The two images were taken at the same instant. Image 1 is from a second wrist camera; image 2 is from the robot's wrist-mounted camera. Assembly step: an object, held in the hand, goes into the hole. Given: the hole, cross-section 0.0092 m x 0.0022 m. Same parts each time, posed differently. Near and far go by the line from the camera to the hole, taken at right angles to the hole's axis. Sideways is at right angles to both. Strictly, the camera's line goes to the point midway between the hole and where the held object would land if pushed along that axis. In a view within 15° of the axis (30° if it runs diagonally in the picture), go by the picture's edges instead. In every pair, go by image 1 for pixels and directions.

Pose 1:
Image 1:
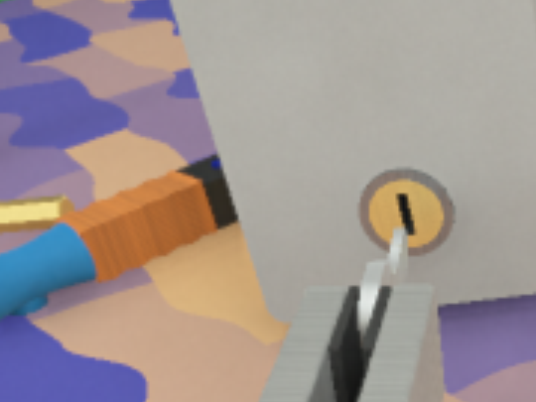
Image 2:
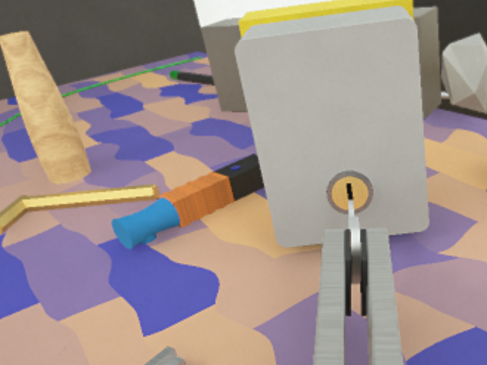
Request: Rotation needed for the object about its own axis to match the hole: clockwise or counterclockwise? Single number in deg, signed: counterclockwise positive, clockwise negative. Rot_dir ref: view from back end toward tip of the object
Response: 7
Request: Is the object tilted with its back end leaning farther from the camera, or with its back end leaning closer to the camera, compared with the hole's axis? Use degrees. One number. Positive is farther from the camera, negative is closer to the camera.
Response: -2
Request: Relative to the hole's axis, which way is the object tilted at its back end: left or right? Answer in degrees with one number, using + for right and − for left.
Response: 1
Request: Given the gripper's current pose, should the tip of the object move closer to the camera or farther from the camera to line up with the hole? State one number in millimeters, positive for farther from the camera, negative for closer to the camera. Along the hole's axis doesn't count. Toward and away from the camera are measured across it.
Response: -1.5
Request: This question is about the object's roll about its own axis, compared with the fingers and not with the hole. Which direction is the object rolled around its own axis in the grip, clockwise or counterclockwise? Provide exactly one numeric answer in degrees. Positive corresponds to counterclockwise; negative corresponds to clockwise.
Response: 0
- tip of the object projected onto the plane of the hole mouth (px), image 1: (407, 221)

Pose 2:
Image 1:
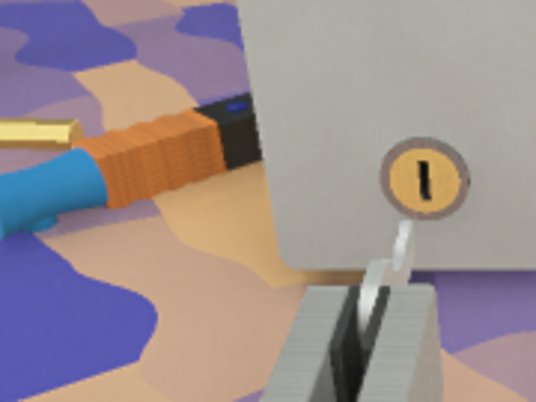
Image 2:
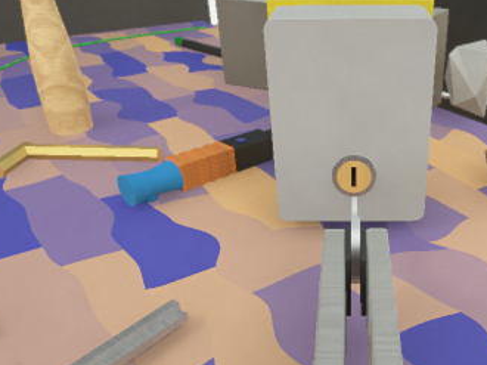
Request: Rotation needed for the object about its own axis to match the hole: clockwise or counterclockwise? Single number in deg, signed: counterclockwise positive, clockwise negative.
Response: 0
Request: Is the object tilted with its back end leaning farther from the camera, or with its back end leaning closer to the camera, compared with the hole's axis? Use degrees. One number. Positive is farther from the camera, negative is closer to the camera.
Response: 0
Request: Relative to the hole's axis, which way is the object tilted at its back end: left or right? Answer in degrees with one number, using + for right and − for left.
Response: 0
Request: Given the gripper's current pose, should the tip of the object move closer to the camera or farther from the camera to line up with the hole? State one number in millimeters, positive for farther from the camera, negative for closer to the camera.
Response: 0.0
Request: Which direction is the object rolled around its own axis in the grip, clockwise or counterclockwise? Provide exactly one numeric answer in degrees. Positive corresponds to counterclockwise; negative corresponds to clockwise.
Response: 0
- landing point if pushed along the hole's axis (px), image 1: (424, 180)

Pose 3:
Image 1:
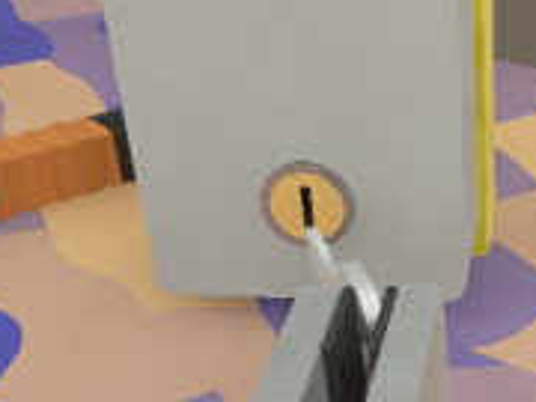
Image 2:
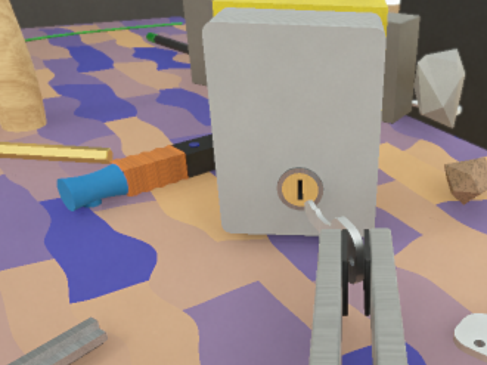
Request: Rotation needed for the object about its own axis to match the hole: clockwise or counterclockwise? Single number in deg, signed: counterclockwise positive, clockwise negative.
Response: -2
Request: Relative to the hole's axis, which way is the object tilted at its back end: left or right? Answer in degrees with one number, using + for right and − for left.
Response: 23
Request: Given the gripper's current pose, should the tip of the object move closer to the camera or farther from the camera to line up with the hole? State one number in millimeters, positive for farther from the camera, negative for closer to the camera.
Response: 1.9
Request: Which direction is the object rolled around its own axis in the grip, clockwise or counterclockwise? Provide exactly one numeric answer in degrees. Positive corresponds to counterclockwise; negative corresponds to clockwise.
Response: 0
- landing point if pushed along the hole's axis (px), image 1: (324, 206)

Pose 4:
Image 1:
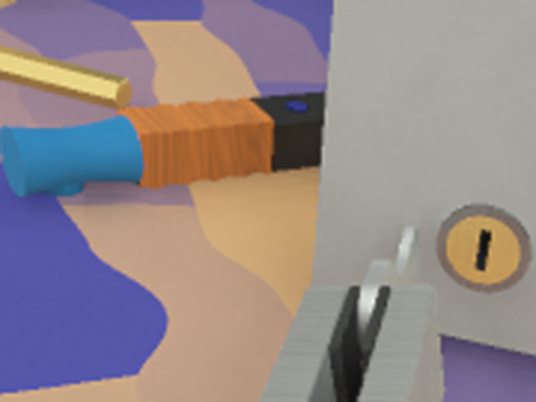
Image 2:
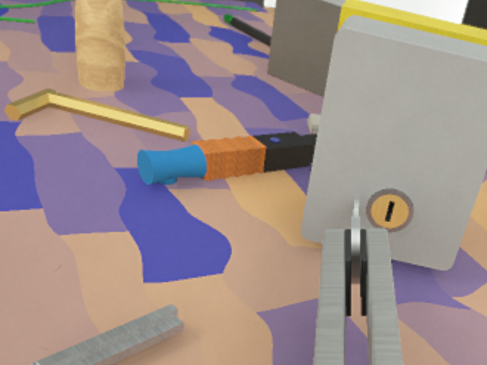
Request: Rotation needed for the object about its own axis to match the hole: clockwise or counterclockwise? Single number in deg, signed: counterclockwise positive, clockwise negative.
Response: -12
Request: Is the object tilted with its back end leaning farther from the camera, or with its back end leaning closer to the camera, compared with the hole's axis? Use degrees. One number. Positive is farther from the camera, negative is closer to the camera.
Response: -3
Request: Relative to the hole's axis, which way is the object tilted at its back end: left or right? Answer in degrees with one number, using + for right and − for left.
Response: 4
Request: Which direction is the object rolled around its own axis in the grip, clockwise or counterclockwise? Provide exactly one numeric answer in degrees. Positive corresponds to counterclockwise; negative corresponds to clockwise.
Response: 0
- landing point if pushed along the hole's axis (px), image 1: (416, 233)

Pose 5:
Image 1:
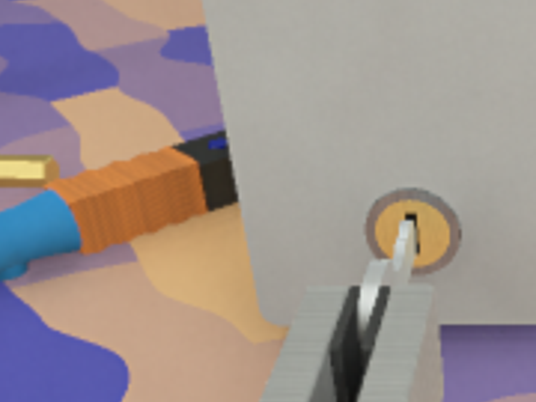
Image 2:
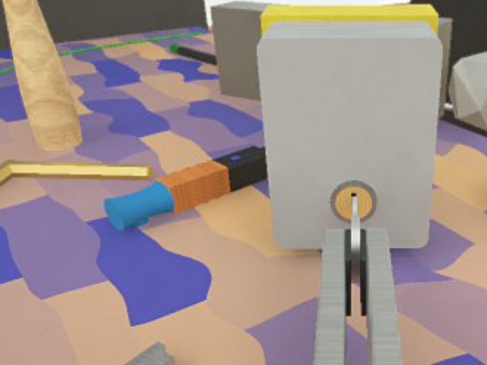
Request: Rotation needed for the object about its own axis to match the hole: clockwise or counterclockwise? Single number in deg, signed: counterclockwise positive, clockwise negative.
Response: 0
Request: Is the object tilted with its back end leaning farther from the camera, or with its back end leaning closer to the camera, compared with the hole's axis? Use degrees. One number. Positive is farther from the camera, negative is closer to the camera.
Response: 0
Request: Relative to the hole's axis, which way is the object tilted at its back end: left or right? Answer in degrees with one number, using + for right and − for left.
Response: 0
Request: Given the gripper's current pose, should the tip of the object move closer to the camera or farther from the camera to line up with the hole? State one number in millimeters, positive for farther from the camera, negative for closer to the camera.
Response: 2.9
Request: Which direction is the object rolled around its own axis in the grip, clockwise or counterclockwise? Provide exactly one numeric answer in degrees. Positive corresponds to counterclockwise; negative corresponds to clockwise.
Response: 0
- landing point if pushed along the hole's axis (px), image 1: (412, 220)

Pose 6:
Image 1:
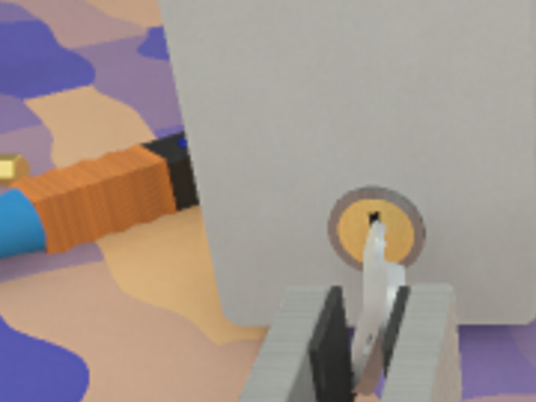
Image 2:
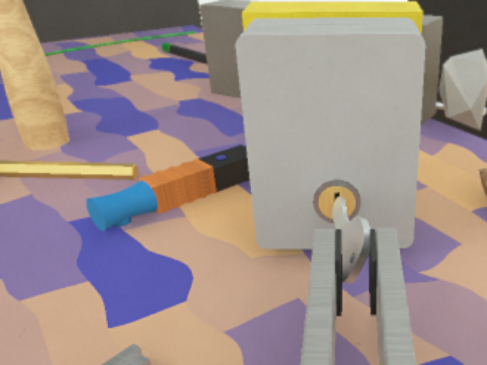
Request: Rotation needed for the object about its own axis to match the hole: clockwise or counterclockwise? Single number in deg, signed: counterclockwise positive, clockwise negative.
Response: 24
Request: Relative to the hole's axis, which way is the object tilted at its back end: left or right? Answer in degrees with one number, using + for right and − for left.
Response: 9
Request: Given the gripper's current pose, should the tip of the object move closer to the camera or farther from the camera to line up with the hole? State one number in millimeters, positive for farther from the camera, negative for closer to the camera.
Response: 1.3
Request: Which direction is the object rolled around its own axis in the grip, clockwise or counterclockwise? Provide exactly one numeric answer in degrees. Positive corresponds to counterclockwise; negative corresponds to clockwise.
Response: -24
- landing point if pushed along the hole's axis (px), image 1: (376, 226)
